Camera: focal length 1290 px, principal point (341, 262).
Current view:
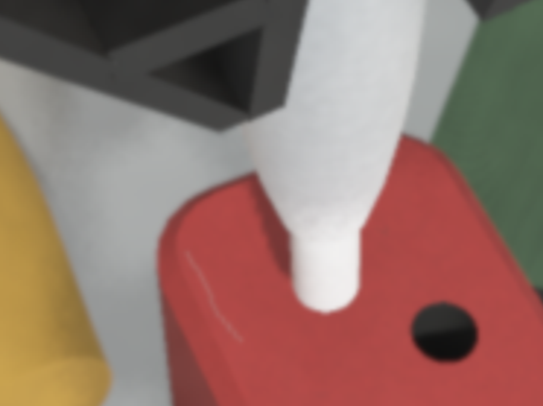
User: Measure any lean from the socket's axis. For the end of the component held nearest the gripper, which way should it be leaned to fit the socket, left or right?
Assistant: right

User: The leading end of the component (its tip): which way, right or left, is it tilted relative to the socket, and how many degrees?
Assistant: Right, 4°

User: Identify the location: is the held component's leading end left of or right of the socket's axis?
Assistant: Left

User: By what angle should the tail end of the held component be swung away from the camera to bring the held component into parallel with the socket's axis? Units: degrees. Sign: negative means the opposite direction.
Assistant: 1

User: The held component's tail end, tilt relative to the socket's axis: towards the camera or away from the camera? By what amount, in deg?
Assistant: Towards, 1°

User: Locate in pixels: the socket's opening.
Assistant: (444, 332)

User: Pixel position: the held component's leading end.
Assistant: (325, 283)

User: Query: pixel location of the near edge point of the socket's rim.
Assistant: (438, 363)

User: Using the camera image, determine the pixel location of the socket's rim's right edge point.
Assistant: (478, 340)

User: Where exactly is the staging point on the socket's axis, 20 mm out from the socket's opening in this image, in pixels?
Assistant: (498, 168)

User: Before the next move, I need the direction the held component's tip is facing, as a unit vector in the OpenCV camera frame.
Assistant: [0.00, 0.48, 0.88]

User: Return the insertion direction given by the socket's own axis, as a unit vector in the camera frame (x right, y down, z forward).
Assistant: [-0.07, 0.48, 0.87]

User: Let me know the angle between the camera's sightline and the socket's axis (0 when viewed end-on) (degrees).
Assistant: 27°

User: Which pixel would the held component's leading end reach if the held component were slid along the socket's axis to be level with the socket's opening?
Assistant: (320, 319)

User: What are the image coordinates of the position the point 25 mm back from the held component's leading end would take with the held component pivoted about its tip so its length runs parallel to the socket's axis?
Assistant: (359, 27)
